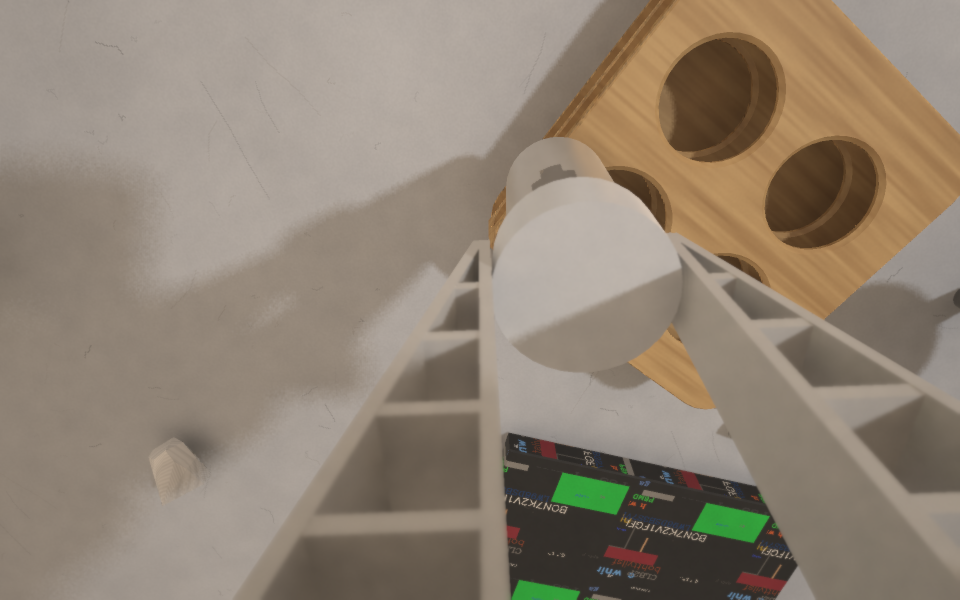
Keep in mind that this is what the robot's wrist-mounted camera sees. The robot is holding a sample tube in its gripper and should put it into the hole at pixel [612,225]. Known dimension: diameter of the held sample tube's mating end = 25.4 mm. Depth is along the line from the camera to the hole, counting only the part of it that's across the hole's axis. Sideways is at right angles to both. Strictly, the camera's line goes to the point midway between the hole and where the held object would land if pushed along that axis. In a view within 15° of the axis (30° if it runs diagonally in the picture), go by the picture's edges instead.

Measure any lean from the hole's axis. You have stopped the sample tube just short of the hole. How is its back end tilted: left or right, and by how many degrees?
Left, 3°

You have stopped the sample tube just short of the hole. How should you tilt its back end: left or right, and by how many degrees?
Right, 3°

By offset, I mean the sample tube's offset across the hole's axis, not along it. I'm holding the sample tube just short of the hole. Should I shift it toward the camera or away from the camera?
I should shift it away from the camera.

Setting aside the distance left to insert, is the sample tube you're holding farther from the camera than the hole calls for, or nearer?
Nearer

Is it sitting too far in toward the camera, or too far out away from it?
Too far in toward the camera

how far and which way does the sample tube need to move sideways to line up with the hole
7.1 mm right

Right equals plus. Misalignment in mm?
-7.1 mm

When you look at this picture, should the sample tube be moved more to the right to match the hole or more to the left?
right
